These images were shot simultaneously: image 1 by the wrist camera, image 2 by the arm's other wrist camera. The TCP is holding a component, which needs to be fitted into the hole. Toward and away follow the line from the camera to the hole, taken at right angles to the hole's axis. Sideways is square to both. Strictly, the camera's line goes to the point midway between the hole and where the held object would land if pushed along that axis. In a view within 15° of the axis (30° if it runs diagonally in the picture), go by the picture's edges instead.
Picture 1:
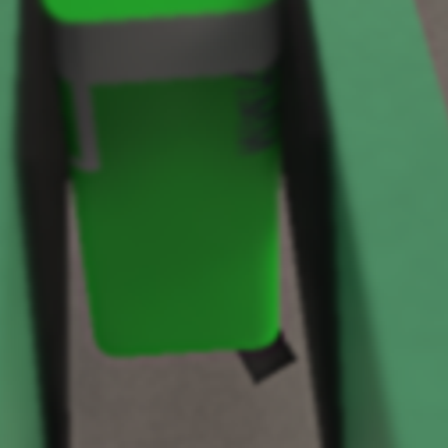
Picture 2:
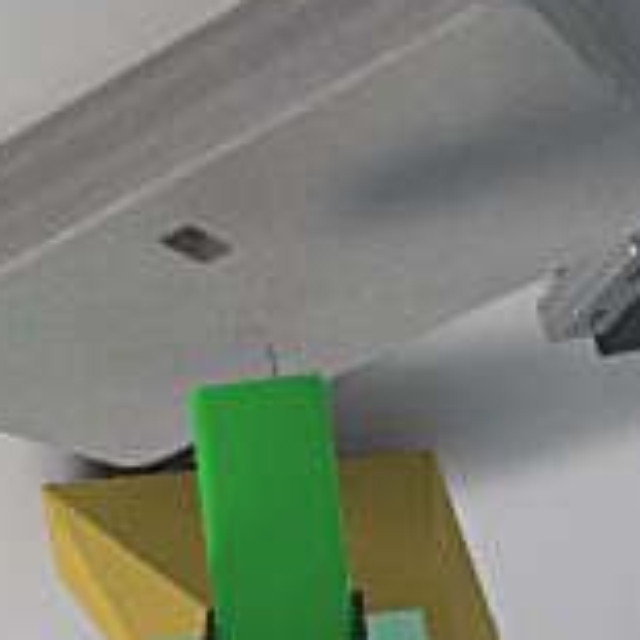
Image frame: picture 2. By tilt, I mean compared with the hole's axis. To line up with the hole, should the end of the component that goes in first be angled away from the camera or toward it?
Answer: away

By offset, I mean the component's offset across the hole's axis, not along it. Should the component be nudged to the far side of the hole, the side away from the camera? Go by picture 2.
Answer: Yes

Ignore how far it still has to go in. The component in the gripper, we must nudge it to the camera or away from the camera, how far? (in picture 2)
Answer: Away from the camera, 1.0 mm.

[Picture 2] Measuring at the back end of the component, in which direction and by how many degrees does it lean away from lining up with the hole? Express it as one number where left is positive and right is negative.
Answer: +10.0°

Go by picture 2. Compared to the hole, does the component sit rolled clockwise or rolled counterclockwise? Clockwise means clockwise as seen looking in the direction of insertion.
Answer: Clockwise

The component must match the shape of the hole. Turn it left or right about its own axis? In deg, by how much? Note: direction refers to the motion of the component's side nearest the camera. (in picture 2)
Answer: 23.4° left

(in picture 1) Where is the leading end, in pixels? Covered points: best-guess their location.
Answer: (183, 285)

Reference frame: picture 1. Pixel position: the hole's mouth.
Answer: (247, 320)

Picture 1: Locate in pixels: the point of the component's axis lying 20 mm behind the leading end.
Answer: (172, 131)

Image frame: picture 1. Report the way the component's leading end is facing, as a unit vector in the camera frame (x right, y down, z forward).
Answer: [0.04, 0.65, 0.76]

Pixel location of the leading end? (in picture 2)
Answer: (254, 340)

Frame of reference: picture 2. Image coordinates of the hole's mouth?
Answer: (196, 245)

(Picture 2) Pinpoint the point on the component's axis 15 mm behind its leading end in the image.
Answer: (274, 512)

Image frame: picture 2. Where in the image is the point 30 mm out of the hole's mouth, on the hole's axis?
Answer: (293, 567)

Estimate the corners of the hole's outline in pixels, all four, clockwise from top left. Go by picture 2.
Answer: (156, 241), (188, 224), (235, 249), (204, 265)

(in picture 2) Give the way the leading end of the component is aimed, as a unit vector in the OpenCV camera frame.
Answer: [-0.12, -0.99, 0.06]

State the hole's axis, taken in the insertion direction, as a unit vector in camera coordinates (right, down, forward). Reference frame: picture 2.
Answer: [-0.28, -0.95, 0.13]

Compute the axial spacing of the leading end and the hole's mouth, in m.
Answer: 0.0102

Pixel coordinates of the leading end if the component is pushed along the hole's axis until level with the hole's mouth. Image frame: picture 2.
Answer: (221, 232)

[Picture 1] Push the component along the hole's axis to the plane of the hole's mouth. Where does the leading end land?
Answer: (213, 339)

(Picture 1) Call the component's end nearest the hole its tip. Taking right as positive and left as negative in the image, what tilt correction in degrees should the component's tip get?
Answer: 10.7°

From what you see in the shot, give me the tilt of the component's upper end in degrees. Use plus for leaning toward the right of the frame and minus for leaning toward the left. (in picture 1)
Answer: 10.7°
